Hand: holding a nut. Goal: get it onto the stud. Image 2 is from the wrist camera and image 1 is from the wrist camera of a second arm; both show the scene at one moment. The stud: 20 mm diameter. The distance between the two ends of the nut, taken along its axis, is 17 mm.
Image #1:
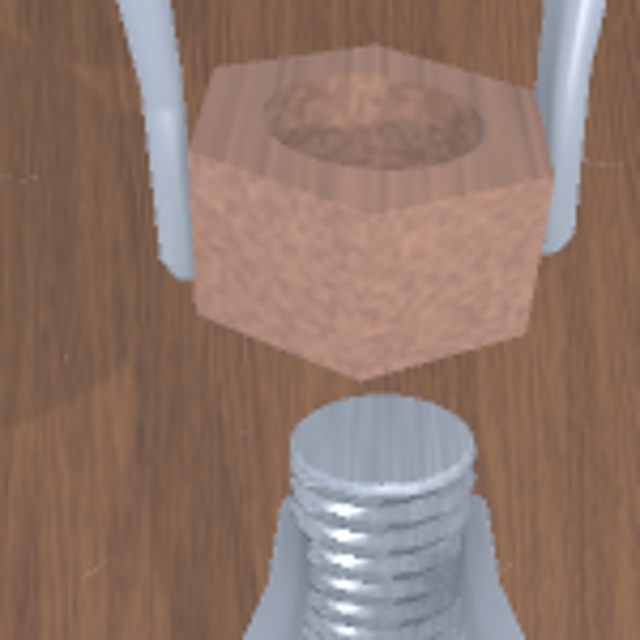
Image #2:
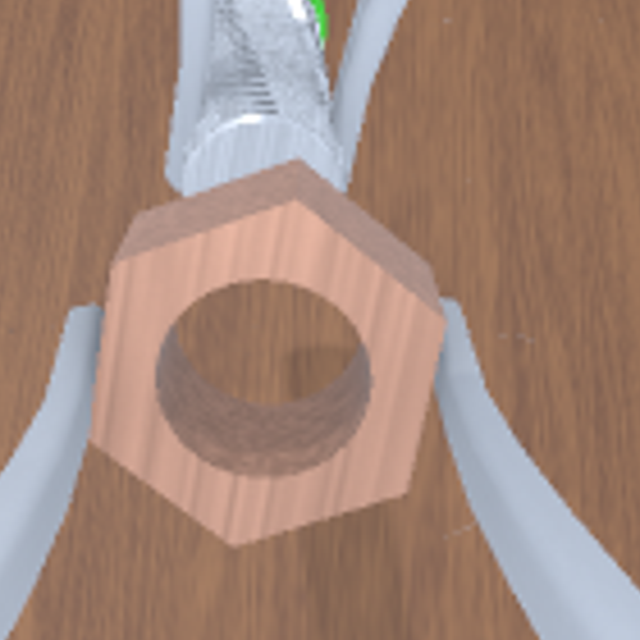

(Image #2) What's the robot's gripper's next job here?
Swing the nut's tail end 2° right and 9° away from the camera, pivoting on its leading end. Shift the nut 9 mm toward the camera. Then push it straight on.
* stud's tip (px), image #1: x=381, y=437
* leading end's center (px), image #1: x=363, y=276
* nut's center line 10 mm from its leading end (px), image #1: x=369, y=187
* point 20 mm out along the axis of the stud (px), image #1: x=381, y=255
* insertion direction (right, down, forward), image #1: [0.00, 0.84, 0.54]
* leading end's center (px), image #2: x=269, y=317
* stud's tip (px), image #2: x=263, y=192
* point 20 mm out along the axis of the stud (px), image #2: x=265, y=272
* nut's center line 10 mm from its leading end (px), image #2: x=266, y=353
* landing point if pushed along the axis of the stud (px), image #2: x=267, y=258
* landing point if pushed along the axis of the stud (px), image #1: x=364, y=397

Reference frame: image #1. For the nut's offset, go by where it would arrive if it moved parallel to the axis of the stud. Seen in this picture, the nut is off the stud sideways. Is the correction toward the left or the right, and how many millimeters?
Toward the right, 2 mm

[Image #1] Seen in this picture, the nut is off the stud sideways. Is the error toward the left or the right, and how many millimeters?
Toward the left, 2 mm
